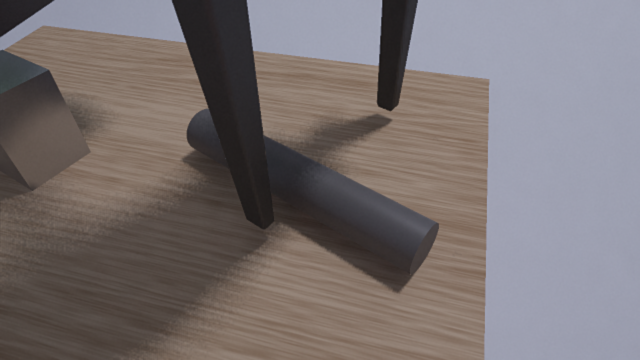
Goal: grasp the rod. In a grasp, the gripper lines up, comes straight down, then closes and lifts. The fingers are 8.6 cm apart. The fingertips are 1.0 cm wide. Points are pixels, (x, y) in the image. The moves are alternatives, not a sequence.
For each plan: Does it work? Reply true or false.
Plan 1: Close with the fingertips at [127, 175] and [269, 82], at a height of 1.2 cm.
true
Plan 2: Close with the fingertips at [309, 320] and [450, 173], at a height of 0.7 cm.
true
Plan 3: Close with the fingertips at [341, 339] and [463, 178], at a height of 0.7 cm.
true
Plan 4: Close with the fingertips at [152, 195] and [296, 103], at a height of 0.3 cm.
true
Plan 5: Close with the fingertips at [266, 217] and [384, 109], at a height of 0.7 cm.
true
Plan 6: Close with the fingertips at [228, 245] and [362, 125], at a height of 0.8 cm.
true
